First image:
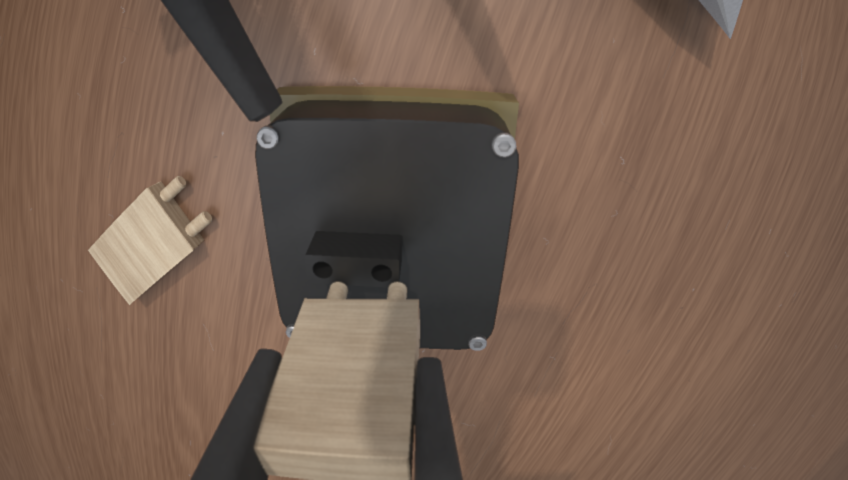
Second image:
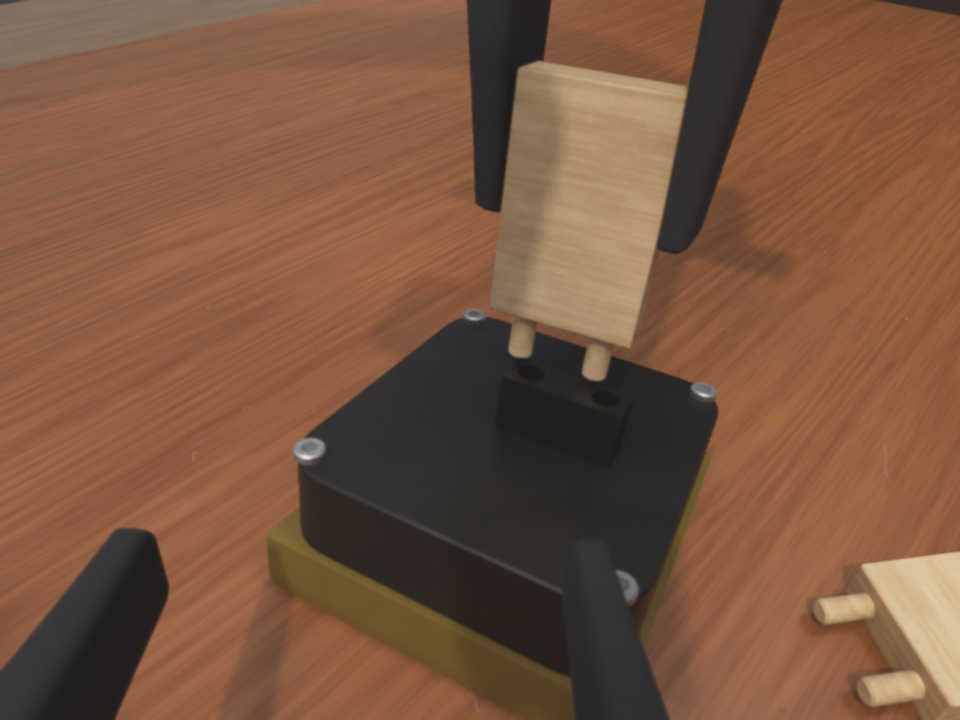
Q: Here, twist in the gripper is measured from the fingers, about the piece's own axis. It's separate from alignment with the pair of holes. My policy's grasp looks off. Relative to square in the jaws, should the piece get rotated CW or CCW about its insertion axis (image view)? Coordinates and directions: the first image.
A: CW
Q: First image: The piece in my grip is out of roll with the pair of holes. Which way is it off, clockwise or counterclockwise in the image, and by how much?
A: Counterclockwise, by 4°.
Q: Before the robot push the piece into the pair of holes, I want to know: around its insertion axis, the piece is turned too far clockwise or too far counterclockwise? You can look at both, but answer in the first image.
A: Too far counterclockwise
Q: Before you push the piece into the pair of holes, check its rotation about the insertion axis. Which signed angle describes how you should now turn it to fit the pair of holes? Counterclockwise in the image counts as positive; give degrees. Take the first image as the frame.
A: -4°
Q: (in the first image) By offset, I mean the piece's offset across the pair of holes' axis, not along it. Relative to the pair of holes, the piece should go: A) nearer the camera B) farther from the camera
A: A
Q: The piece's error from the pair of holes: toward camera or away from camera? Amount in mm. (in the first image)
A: Away from camera, 3.9 mm.
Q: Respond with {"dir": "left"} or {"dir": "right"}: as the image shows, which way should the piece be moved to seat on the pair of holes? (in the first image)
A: {"dir": "left"}
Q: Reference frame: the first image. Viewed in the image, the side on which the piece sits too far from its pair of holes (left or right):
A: Right
